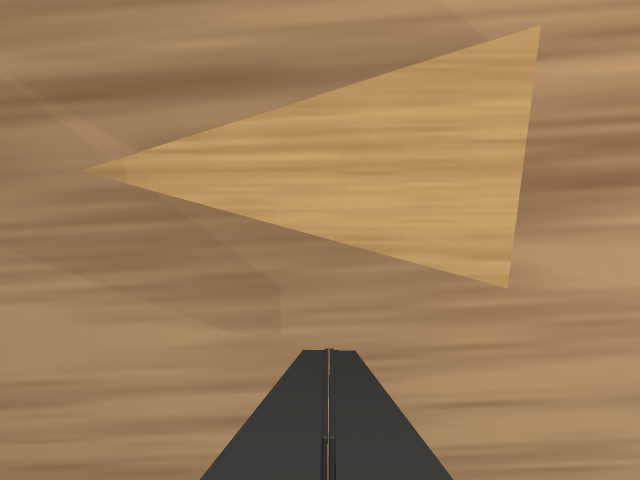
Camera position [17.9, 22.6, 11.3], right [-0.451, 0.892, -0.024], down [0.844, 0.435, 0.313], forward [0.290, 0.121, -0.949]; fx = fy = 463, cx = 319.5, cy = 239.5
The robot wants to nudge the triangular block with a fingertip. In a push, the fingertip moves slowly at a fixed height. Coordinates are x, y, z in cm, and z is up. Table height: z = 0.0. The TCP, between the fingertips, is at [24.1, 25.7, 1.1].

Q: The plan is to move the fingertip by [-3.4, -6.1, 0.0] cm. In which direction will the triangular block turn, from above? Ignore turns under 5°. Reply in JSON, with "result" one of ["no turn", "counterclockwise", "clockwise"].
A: {"result": "clockwise"}

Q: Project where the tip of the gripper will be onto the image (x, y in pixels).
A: [152, 139]

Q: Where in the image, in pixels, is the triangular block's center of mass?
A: [367, 158]
